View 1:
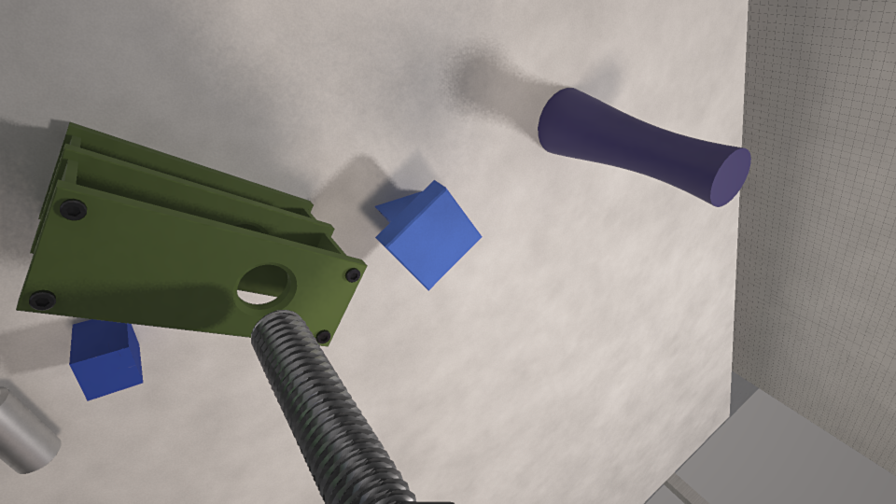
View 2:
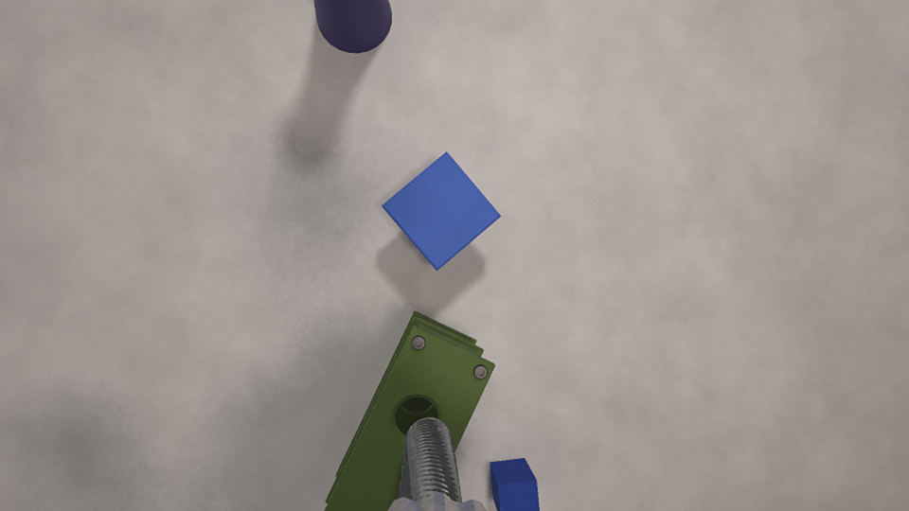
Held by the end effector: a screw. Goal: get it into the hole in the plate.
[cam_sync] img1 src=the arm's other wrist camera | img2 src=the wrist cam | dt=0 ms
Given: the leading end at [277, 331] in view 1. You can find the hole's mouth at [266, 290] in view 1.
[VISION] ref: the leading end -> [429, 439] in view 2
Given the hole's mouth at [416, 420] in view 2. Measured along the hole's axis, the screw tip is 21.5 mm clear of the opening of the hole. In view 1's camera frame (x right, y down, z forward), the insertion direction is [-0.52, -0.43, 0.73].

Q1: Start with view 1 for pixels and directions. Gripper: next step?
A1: Move the screw 0.28 cm right and 0.47 cm to the near side. Then push it straight in.
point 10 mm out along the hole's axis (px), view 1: [272, 302]
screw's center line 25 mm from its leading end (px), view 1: [299, 371]
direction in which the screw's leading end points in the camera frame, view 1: [-0.55, -0.42, 0.73]
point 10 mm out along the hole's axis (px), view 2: [416, 427]
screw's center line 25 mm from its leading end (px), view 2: [429, 462]
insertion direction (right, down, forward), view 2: [-0.07, 0.02, 1.00]
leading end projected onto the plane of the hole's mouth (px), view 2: [428, 423]
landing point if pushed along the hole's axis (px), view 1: [263, 301]
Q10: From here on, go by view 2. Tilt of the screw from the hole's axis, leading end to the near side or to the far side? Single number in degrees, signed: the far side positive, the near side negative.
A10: +1
